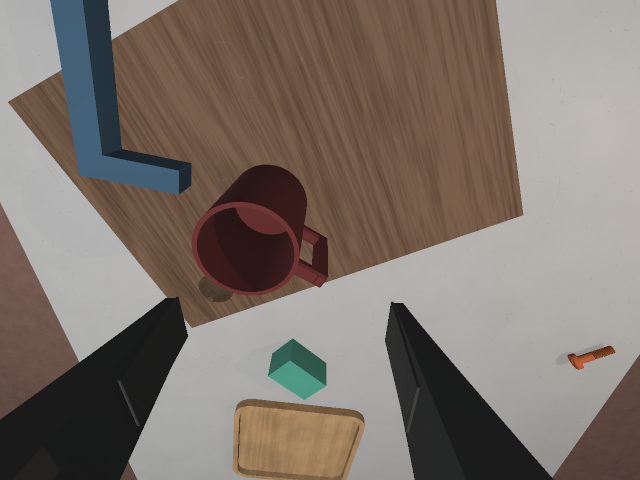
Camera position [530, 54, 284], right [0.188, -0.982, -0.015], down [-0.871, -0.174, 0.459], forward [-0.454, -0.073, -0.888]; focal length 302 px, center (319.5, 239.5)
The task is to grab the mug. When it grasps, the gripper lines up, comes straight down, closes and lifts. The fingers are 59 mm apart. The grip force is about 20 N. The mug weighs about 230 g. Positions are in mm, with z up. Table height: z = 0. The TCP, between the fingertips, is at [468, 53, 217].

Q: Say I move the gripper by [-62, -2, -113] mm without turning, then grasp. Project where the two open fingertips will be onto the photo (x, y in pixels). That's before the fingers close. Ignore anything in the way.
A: [254, 274] and [336, 276]

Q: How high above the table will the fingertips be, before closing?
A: 104 mm

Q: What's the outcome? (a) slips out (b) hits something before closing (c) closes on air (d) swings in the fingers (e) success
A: c

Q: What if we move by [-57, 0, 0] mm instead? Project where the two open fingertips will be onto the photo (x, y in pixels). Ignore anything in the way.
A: [186, 431] and [343, 435]

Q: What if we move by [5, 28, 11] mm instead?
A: [46, 313] and [289, 319]

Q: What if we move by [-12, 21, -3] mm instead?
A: [118, 329] and [308, 333]

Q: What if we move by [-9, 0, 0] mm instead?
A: [184, 339] and [378, 344]

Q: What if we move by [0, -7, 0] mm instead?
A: [207, 320] and [410, 325]

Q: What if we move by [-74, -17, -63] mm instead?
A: [259, 343] and [359, 345]

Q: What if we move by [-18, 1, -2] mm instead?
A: [183, 354] and [367, 358]

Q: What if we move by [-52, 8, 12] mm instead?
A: [145, 457] and [324, 462]
